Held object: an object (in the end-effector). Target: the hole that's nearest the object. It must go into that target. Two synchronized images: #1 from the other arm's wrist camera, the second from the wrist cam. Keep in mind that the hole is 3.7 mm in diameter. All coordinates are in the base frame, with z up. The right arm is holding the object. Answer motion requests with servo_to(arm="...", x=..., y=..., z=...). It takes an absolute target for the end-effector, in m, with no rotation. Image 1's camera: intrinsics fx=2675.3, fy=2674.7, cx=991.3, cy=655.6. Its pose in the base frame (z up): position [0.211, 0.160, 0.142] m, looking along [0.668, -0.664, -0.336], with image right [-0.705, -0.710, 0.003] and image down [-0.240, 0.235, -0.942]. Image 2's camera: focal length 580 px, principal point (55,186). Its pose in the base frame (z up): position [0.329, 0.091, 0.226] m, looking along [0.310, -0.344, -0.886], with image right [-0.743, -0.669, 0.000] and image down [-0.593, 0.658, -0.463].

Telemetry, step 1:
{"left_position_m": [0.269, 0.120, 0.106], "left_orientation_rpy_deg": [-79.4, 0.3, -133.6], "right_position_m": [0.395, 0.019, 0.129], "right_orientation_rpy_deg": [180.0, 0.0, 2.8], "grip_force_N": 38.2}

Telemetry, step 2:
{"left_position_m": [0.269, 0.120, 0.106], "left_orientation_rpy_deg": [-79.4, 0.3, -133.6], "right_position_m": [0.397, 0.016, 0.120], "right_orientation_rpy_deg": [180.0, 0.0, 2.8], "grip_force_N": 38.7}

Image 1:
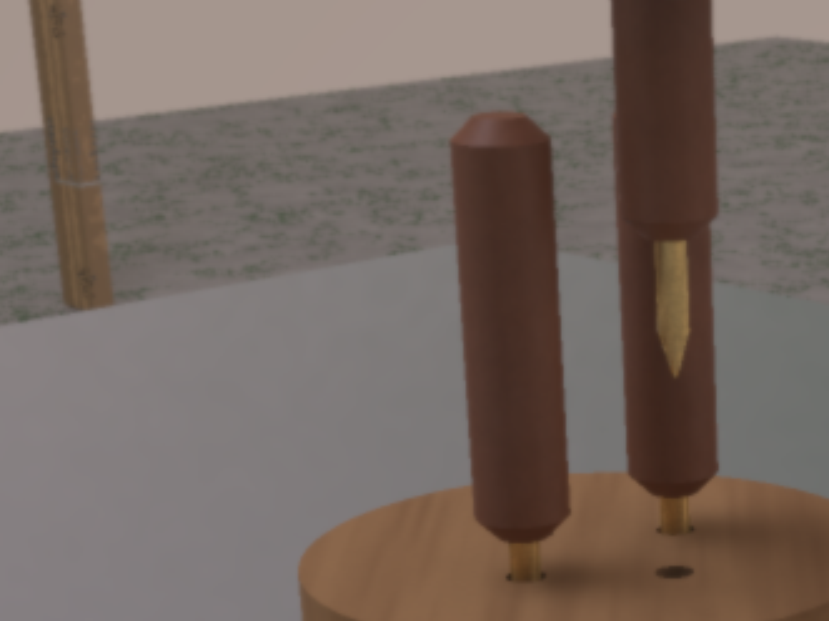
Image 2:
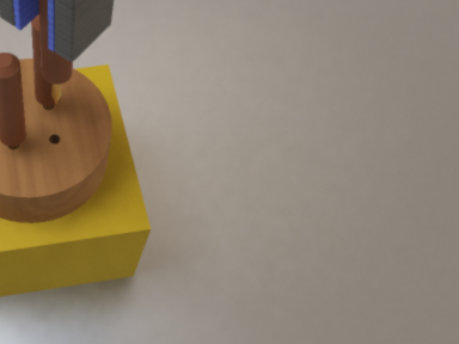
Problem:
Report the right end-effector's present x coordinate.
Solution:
0.397 m
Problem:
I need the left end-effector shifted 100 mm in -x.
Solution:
servo_to(arm="left", x=0.169, y=0.120, z=0.106)
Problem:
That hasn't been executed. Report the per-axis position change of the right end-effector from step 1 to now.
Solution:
[0.002, -0.003, -0.009]
